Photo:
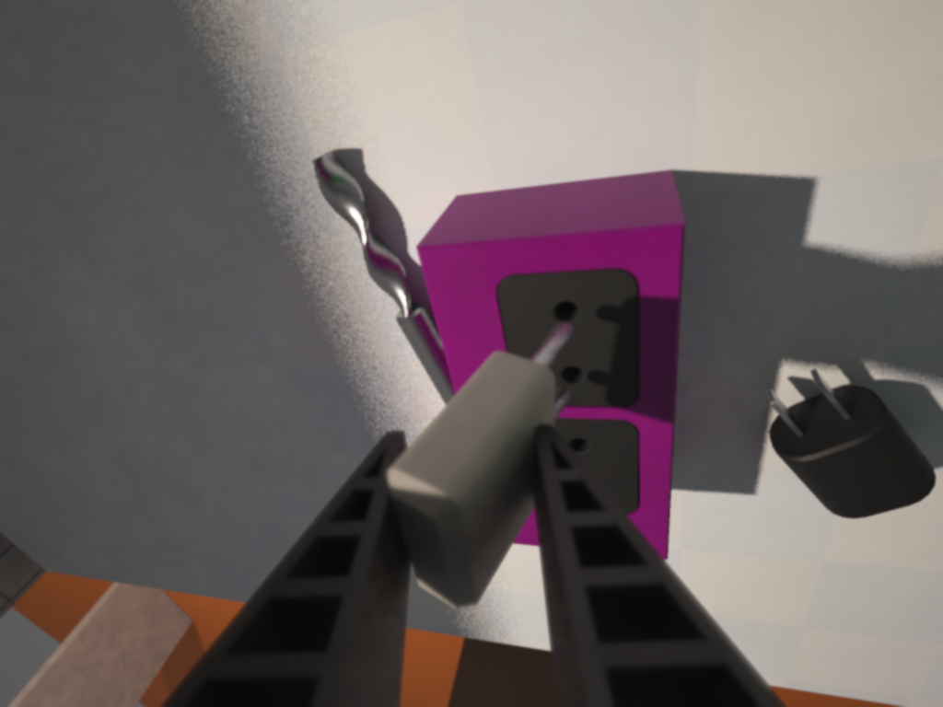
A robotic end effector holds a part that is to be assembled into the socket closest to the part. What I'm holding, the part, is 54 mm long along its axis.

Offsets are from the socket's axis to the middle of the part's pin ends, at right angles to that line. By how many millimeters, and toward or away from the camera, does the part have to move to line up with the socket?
1.2 mm away from the camera.
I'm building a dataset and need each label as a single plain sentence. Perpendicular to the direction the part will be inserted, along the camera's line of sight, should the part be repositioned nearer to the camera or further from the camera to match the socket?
It should be repositioned further from the camera.
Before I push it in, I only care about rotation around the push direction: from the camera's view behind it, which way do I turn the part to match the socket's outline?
Counterclockwise
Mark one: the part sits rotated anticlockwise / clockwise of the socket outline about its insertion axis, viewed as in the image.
clockwise
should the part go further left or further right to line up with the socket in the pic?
further right
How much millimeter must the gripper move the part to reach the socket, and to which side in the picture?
0.6 mm to the right
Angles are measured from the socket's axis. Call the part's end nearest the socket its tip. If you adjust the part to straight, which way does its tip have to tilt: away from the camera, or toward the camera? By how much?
Away from the camera, 5 degrees
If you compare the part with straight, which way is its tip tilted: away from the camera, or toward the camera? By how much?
Toward the camera, 5 degrees
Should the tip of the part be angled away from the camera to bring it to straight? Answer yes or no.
yes
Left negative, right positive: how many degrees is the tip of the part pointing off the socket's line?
18°
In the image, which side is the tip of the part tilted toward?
Right
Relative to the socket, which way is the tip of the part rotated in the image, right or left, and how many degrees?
Right, 18 degrees
